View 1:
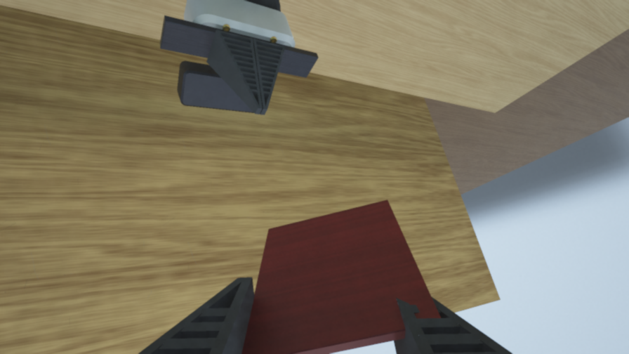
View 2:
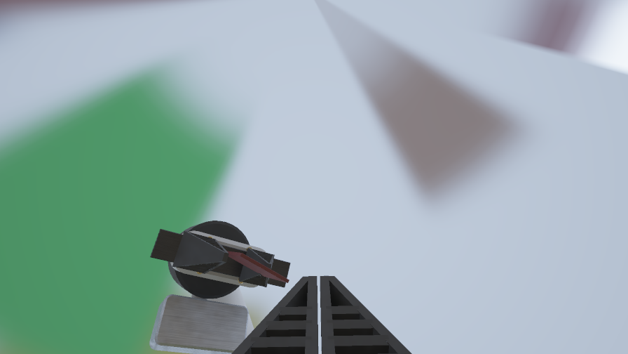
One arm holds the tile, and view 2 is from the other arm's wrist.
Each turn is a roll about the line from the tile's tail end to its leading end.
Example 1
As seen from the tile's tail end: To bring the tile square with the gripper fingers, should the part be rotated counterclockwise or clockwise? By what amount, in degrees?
clockwise, 14°
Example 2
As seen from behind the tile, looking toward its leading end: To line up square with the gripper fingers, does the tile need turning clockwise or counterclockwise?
clockwise
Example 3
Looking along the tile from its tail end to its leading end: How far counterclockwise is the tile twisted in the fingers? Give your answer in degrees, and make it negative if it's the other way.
+14
